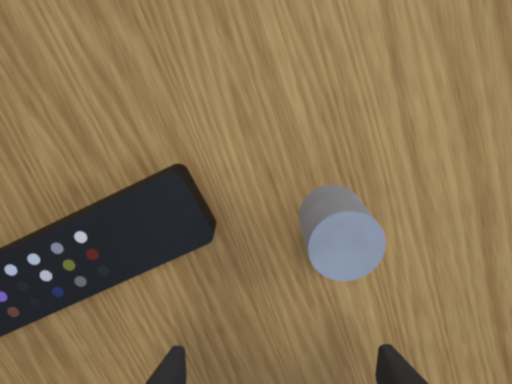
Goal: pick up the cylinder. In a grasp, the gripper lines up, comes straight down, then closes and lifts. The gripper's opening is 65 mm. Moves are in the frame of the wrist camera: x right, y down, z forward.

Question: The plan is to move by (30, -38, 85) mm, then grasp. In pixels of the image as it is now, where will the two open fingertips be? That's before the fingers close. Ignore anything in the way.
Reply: (267, 228) and (385, 227)

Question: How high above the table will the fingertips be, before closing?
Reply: 25 mm

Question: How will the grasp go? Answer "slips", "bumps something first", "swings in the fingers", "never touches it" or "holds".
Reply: holds
